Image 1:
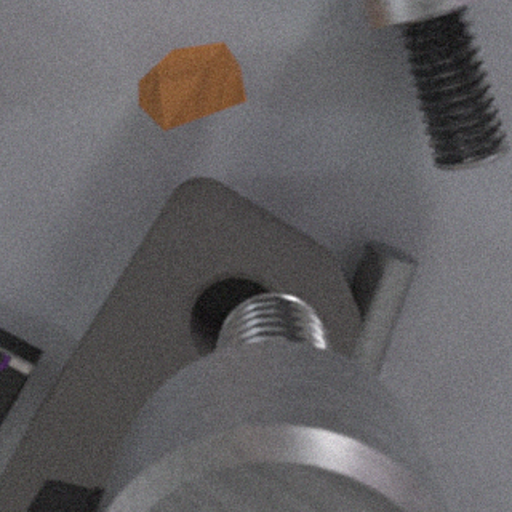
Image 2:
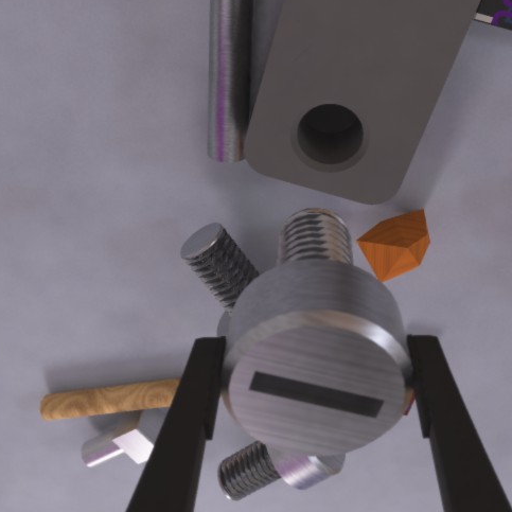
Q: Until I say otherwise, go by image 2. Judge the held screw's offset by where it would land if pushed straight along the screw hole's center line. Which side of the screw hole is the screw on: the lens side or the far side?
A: the far side
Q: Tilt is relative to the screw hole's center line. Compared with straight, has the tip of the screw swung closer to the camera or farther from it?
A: farther
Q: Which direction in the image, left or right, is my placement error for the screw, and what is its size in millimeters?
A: Left, 3.2 mm
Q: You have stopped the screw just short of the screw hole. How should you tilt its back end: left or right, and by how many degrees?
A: Left, 2.1°
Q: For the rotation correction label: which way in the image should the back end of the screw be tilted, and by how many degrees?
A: Left, 2.1°
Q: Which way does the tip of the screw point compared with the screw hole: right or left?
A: Left
